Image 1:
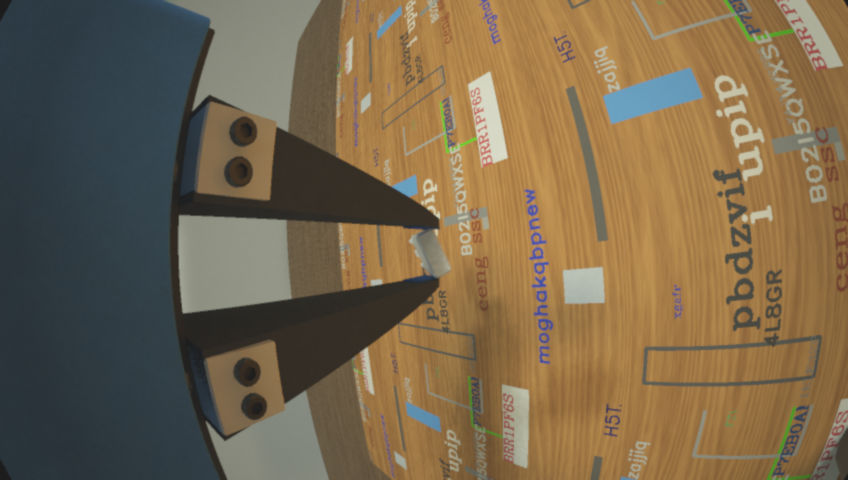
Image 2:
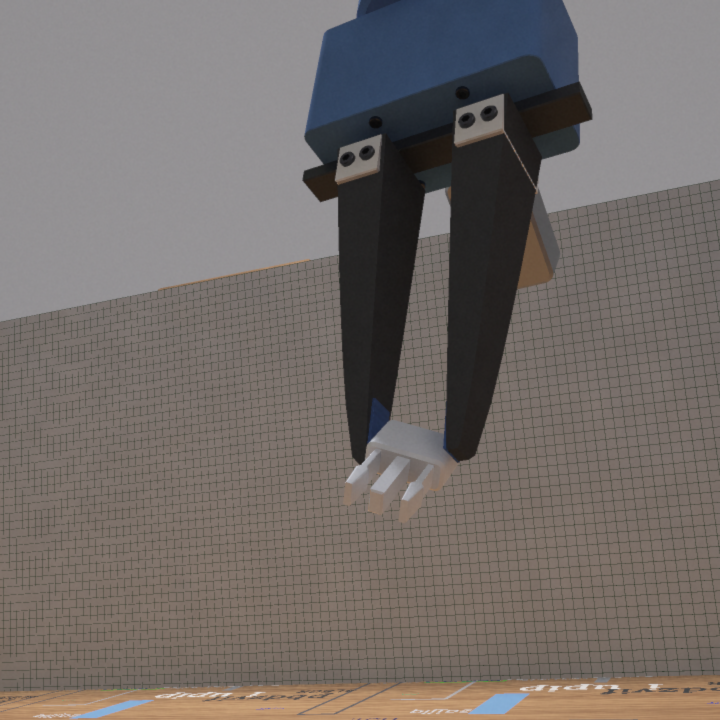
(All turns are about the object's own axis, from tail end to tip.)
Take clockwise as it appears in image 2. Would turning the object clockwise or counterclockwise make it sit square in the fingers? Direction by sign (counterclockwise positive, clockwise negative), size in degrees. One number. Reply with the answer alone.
+26.0

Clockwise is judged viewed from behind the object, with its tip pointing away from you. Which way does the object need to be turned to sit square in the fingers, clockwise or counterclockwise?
clockwise

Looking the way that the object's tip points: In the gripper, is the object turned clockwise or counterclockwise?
counterclockwise
